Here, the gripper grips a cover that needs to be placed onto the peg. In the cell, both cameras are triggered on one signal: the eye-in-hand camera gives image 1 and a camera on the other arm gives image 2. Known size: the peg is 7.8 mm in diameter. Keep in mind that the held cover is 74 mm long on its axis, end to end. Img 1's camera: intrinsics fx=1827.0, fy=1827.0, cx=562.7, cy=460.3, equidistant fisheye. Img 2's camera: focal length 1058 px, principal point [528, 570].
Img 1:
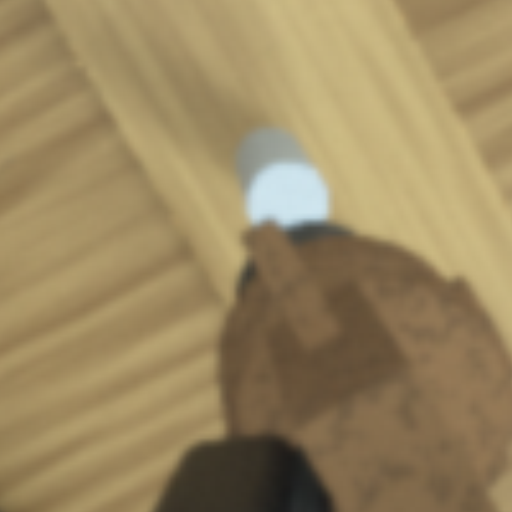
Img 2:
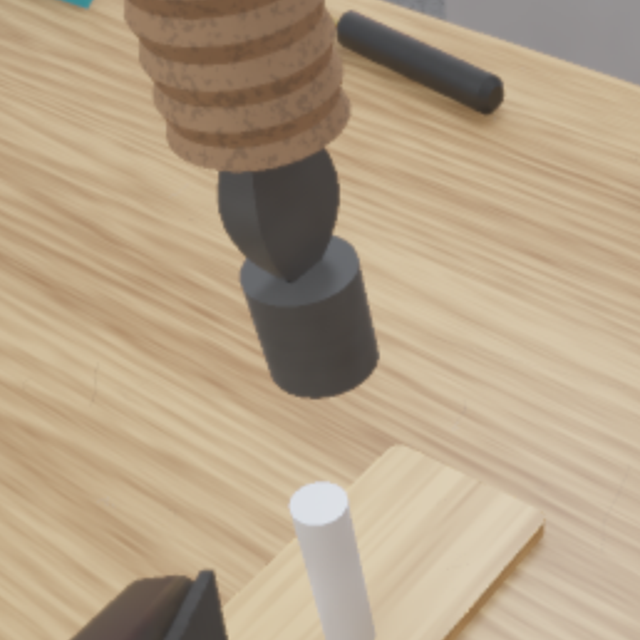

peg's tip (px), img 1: [288, 202]
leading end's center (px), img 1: [312, 297]
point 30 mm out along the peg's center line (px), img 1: [314, 259]
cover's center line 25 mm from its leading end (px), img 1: [339, 349]
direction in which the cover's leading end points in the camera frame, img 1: [-0.21, -0.24, 0.95]
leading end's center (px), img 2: [324, 362]
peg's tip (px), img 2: [318, 503]
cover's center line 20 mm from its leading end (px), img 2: [285, 217]
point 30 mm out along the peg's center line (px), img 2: [274, 322]
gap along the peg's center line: 22 mm
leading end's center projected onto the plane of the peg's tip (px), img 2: [350, 488]
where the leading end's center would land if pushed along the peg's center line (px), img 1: [294, 251]

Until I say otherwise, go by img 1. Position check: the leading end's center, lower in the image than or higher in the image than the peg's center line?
lower

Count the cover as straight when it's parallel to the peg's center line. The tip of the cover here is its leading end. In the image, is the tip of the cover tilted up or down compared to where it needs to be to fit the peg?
down

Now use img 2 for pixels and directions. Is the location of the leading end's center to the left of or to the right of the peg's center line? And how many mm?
5 mm right

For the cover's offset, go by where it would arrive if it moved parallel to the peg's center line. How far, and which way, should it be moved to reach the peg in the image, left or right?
5 mm left
